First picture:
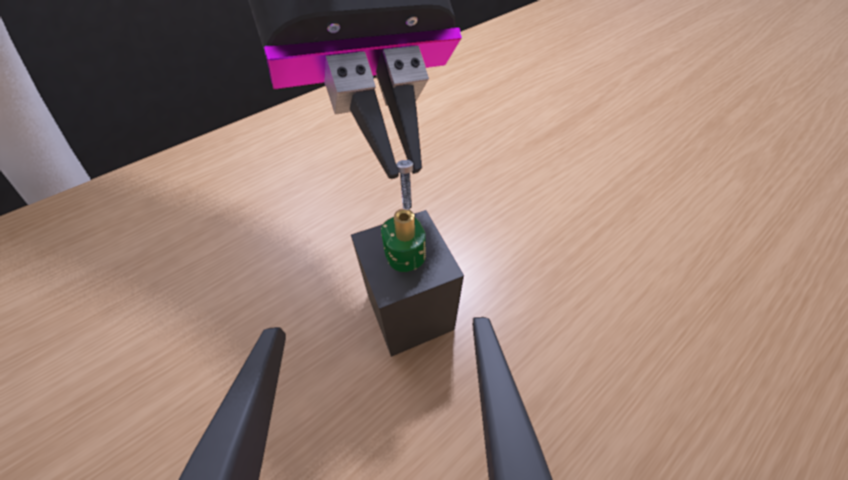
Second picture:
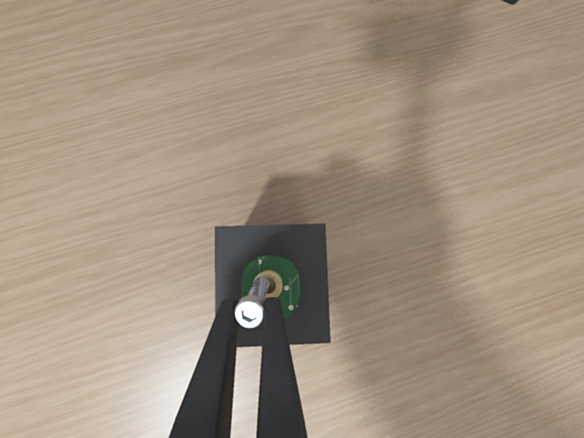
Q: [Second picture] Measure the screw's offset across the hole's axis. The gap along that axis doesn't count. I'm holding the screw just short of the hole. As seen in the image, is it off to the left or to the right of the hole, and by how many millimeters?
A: To the left, 1.7 mm
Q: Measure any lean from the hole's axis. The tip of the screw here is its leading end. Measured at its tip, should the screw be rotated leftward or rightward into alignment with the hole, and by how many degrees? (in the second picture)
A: Leftward, 5°
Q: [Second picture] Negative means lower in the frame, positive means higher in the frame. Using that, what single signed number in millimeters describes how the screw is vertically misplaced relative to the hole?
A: +1.4 mm
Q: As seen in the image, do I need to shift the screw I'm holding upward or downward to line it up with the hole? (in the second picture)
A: downward
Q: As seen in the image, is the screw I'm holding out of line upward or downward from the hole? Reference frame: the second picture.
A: upward
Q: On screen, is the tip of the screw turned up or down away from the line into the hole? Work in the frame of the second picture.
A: up
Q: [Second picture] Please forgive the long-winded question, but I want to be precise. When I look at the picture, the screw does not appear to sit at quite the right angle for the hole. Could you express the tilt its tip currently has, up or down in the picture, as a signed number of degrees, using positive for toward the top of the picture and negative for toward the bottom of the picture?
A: +16°
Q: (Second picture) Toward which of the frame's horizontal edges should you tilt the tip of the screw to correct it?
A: Toward the bottom edge
